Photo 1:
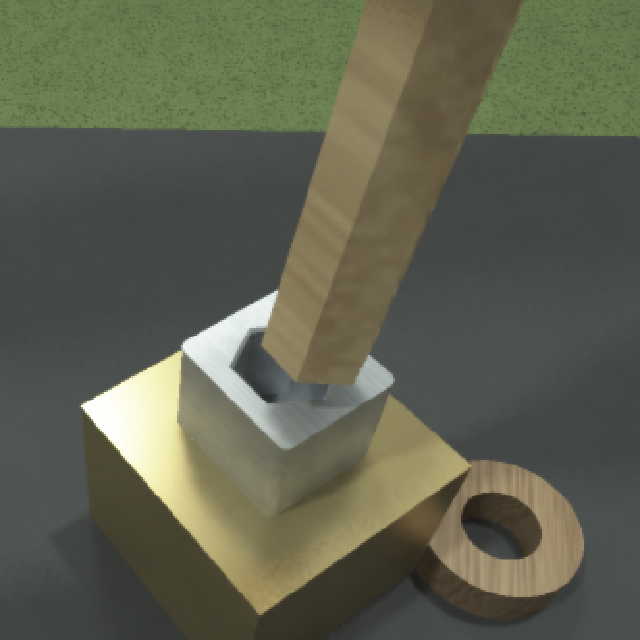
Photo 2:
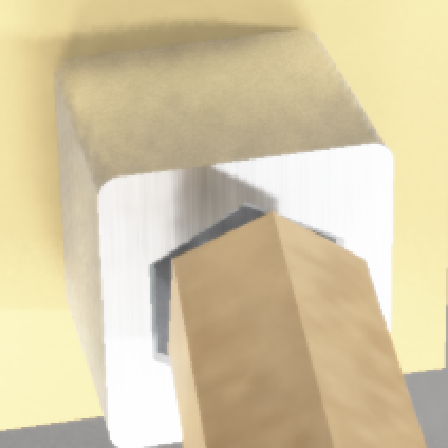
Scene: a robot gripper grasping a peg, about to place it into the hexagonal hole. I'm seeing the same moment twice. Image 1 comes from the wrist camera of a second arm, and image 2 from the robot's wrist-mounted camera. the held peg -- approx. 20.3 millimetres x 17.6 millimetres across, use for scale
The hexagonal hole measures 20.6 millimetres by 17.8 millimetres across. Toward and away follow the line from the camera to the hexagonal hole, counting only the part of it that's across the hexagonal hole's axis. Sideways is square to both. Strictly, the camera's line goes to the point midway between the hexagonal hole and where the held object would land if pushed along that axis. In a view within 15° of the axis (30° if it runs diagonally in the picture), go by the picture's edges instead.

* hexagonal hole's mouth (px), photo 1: [286, 362]
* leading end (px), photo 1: [316, 348]
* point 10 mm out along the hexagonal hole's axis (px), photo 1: [294, 326]
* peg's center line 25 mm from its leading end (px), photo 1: [358, 236]
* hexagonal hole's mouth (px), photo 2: [248, 299]
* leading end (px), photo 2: [266, 305]
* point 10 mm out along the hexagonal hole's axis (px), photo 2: [276, 361]
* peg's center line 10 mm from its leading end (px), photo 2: [281, 372]
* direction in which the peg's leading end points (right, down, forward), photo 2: [0.00, -0.40, 0.92]
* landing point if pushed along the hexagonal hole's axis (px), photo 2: [241, 252]
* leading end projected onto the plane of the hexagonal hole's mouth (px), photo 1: [308, 379]

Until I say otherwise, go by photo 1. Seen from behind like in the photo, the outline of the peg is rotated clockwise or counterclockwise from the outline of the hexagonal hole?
clockwise

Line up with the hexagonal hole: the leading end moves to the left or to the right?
left

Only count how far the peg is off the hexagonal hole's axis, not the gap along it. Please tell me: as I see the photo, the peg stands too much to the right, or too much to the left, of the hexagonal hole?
Too much to the right

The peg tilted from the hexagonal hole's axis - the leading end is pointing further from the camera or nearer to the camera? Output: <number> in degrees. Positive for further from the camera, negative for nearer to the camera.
-5.6

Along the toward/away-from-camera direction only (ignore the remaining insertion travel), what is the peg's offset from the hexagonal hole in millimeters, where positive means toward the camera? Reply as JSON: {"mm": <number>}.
{"mm": 3}

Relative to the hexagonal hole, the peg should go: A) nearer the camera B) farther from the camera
B

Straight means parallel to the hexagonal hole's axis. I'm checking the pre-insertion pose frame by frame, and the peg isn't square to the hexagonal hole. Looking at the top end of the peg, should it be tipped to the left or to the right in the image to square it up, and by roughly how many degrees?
To the left, about 4.8°
